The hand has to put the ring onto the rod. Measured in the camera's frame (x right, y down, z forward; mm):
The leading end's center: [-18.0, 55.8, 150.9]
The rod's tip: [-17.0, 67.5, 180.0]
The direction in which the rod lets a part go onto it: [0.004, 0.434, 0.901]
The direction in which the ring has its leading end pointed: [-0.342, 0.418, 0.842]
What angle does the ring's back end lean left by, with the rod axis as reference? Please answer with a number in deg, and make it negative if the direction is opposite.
-20
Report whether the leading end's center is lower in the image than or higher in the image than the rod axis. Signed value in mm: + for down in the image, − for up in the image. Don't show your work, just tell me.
2.1
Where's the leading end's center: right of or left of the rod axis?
Left
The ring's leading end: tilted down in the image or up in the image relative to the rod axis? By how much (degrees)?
1° down
